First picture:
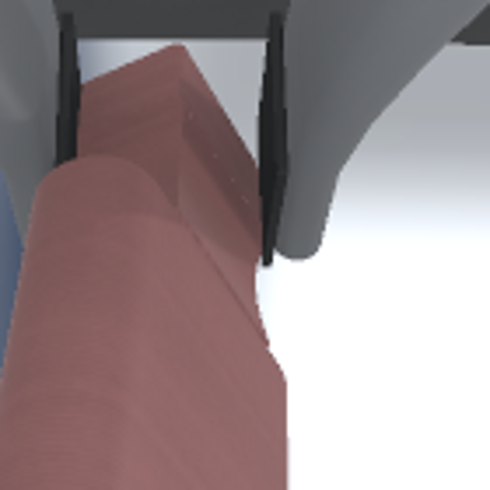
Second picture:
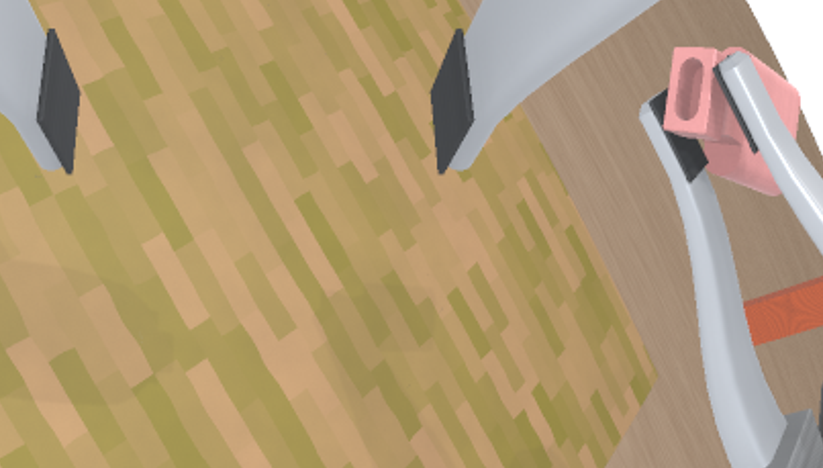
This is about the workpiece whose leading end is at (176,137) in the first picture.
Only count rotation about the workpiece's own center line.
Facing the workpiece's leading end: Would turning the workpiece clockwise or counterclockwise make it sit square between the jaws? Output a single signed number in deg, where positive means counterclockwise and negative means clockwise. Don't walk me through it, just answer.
28

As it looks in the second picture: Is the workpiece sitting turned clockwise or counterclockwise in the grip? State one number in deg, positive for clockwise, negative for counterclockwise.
28
